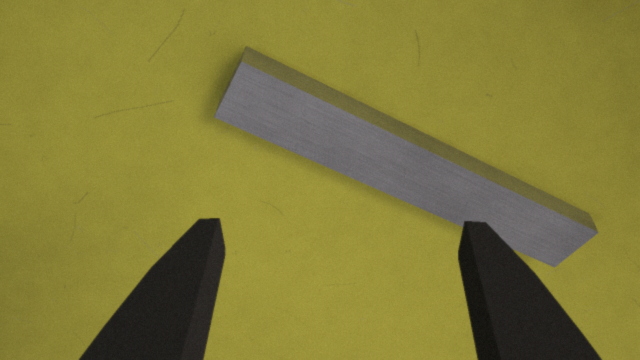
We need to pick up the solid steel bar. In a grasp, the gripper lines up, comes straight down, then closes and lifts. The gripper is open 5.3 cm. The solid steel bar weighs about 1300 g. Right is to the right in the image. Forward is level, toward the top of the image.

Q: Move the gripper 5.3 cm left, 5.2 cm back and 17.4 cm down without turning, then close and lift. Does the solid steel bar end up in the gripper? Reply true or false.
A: false
